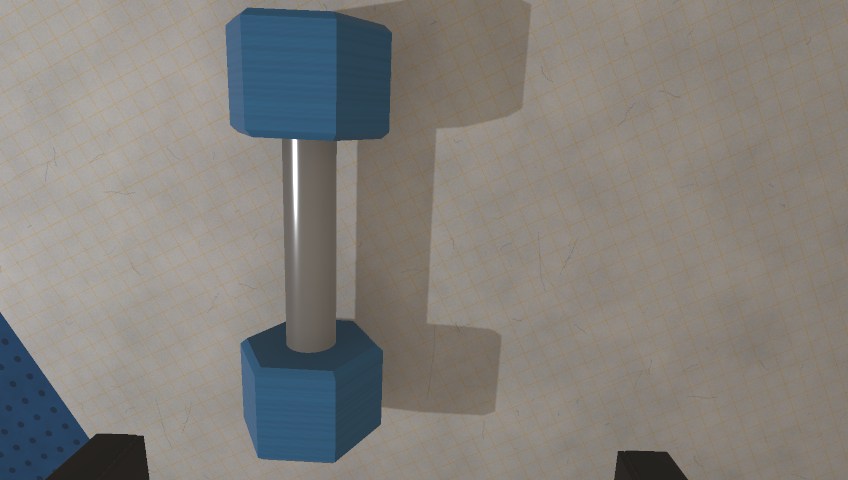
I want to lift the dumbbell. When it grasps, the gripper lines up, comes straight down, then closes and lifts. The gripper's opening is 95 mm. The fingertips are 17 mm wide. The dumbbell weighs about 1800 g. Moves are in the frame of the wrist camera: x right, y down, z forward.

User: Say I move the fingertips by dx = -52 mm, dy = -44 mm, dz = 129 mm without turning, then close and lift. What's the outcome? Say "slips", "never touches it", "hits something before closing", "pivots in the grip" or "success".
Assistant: slips

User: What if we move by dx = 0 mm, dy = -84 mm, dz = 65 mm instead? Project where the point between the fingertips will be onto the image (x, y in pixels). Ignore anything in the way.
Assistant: (396, 133)

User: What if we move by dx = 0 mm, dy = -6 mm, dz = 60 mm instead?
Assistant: (395, 372)

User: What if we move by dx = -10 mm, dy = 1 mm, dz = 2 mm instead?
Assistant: (332, 479)
